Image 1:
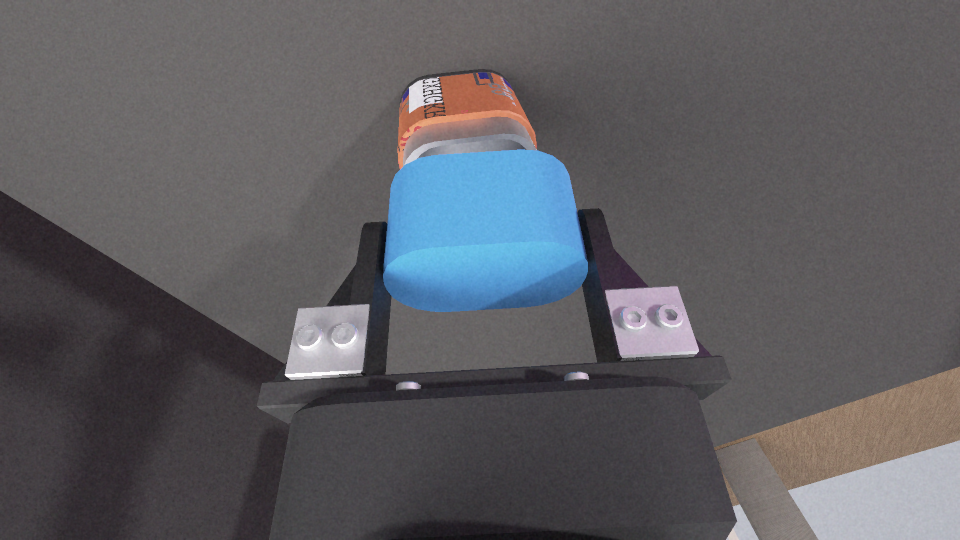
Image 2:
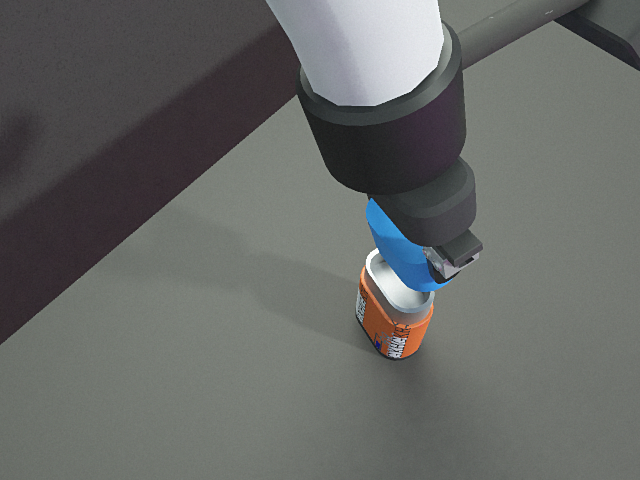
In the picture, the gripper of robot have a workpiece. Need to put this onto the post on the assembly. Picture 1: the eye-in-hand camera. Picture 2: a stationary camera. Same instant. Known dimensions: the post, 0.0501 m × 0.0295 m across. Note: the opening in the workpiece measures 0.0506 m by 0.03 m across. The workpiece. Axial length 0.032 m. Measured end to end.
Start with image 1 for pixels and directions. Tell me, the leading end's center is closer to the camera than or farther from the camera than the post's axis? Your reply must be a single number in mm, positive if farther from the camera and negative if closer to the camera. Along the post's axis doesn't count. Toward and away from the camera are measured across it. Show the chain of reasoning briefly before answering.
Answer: Image 1: leading end at (480, 193), post at (472, 175)
Image 2: leading end at (415, 251), post at (399, 277)
Let g be the gap along the axis, d the offset away from image 1's camera, and s the offset to the right in image 1
s ≈ 1.4 mm
In image 1 it looks 5.8 mm out along the axis: 0.5 g + 0.87 d - 0.01 s = 5.8
In image 2 it looks 16.9 mm out along the axis: 0.55 g - 0.66 d - 0.51 s = 16.9
Solving: g = 23.7 mm, d = -6.9 mm
So: -6.9
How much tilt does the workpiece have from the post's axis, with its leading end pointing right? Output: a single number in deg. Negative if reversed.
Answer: 7
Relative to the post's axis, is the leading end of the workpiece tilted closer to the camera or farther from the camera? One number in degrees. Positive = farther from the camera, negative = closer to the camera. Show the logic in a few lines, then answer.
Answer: If it were straight, the workpiece would be seen about 32° from end-on
It's seen about 48° from end-on
Its rear end leans 48 - 32 = 16° farther from the camera, so its leading end points closer to the camera
So: -16
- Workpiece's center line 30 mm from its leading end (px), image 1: (485, 275)
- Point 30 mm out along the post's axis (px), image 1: (482, 223)
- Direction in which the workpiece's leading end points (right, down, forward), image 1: [-0.04, -0.85, 0.53]
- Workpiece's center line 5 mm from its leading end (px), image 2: (414, 247)
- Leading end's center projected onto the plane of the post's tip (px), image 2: (409, 273)
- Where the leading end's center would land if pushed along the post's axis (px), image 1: (472, 158)
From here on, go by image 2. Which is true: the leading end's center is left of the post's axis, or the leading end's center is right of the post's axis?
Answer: Right
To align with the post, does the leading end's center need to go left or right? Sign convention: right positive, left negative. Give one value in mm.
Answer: -5.3
